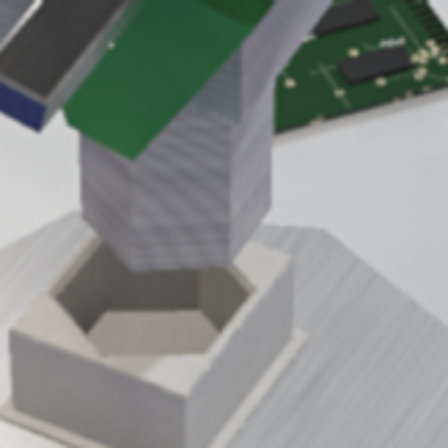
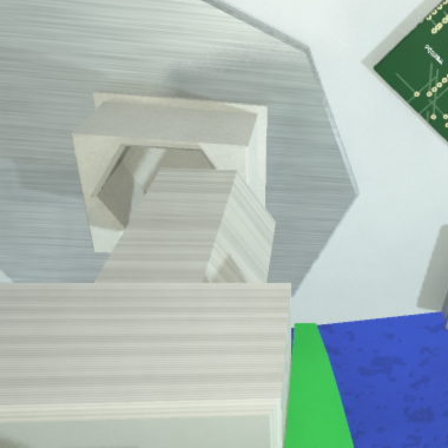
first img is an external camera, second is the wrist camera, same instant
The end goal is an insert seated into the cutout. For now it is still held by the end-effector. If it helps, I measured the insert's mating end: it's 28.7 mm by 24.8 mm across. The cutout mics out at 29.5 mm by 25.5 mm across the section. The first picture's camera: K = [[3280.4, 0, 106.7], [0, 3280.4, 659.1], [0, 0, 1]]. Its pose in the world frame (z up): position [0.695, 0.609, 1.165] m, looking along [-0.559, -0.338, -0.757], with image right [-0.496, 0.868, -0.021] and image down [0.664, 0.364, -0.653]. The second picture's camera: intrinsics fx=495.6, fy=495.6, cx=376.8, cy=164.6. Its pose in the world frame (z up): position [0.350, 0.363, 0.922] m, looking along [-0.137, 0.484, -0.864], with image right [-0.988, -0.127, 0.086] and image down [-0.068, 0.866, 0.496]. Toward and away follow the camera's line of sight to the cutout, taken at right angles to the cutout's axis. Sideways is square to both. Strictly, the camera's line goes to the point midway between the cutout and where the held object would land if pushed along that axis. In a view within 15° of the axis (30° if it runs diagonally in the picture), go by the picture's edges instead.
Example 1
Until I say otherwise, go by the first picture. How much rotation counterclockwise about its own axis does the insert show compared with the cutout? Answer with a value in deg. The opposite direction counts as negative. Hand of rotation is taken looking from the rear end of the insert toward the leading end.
3

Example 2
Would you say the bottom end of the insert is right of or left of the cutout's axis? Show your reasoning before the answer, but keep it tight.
Leading end at (176, 212), cutout at (152, 291)
Gap along the axis ≈ 7.7 mm
Pushed straight in, it lands at (176, 250)
Its miss has a component of 24.1 px right
Scale that way ≈ 6.63 px/mm
Offset = 24.1 / 6.63 = 3.6 mm
=> Right

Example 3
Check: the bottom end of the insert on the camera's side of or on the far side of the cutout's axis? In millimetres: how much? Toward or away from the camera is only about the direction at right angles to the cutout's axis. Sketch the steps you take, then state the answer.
The first picture: leading end at (176, 212), cutout at (152, 291)
The second picture: leading end at (205, 221), cutout at (166, 202)
Let g be the gap along the axis, d the offset away from the first picture's camera, and s the offset to the right in the first picture
s ≈ 3.6 mm
In the first picture it looks 11.8 mm out along the axis: 0.73 g + 0.68 d = 11.8
In the second picture it looks 0.6 mm out along the axis: 0.61 g - 0.64 d + 0.46 s = 0.6
Solving: g = 7.7 mm, d = 9.0 mm
=> Far side, 9.0 mm

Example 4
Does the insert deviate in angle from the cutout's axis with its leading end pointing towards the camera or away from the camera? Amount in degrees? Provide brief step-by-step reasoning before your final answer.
Leading end at (176, 212)
10 mm back along its center line: (175, 161)
If it were straight, that would be at (175, 161)
The difference has a component of 0.0 px towards the camera
At about 4.45 px/mm, that's 0.0 / 4.45 = 0.0 mm
Its rear end leans asin(0.0 / 10) = 0° that way
=> 0 degrees
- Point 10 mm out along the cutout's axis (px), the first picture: (152, 241)
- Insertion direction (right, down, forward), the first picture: [0.02, 0.65, 0.76]
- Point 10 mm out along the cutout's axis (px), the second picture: (152, 230)
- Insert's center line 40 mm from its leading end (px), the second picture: (141, 395)
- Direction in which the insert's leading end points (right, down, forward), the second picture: [-0.09, -0.50, 0.86]
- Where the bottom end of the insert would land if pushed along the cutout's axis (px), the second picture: (212, 200)
